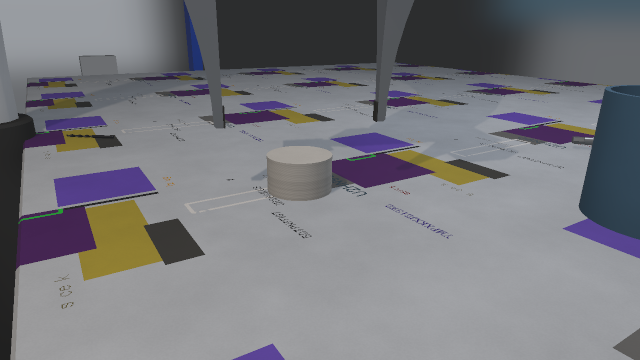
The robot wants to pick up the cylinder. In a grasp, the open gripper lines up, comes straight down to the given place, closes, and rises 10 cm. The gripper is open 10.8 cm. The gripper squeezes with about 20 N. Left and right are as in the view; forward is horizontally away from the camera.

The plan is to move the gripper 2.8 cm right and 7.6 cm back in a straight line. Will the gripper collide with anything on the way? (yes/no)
no
